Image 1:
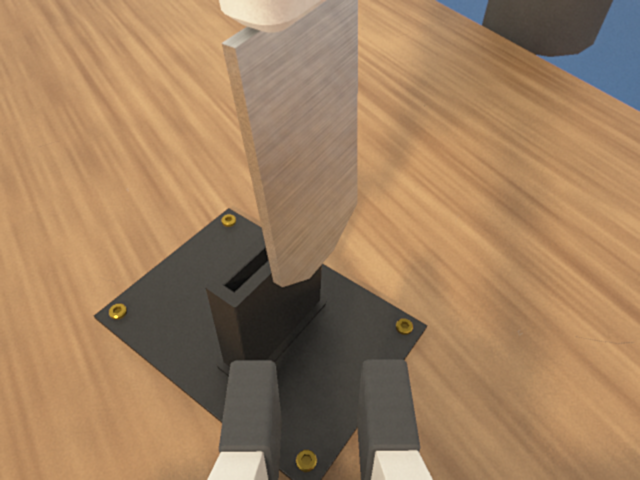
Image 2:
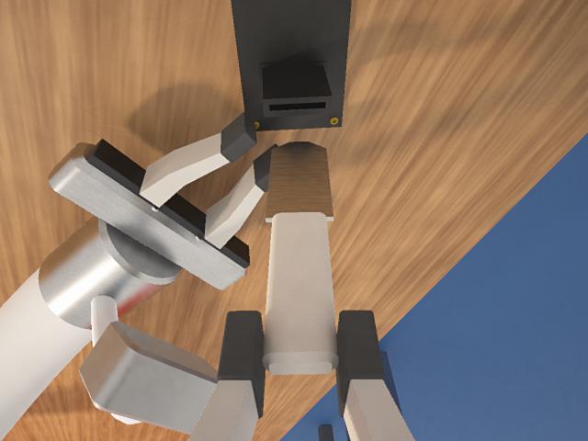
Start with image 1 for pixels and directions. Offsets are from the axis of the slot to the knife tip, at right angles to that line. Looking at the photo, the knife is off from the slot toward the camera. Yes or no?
Yes
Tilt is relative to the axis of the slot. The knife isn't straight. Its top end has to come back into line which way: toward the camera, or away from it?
away
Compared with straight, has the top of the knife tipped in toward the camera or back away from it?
It has tipped 1.6 degrees in toward the camera.
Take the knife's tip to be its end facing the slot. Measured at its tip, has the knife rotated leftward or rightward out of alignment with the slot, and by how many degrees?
Rightward, 4.9°
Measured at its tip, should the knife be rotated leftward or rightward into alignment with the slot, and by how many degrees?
Leftward, 4.9°
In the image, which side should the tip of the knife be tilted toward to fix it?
Left
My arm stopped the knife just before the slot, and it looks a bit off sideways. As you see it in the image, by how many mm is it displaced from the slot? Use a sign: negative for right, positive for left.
-12.3 mm
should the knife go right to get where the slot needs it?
no
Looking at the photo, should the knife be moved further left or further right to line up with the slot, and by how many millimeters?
Further left, 12.3 mm
